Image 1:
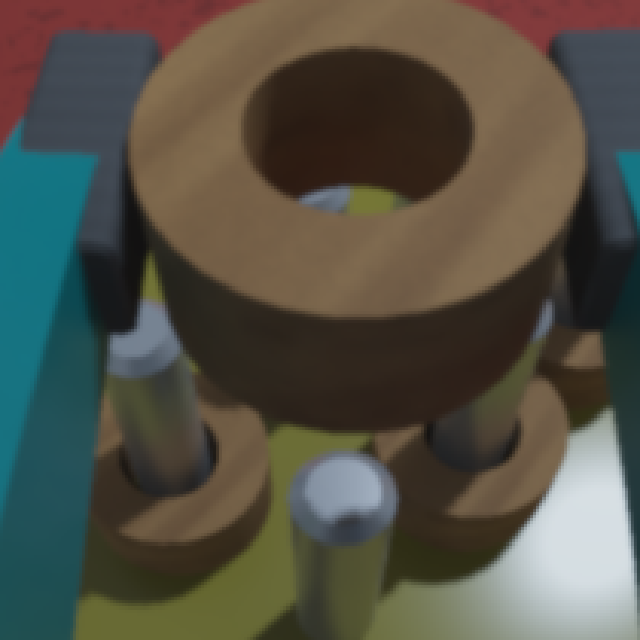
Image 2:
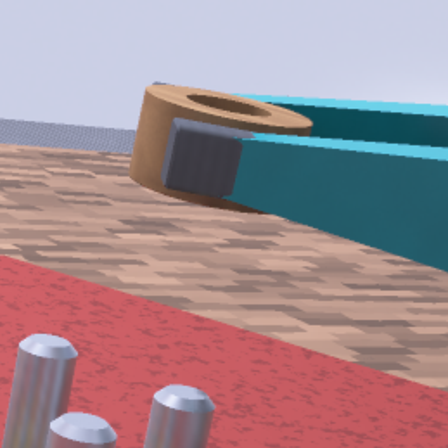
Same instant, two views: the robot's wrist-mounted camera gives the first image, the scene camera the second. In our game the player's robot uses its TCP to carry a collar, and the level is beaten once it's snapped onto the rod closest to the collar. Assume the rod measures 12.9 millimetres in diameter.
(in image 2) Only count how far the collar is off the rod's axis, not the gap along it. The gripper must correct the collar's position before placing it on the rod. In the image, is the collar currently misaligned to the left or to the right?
To the left

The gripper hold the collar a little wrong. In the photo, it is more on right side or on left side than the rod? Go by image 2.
Left side
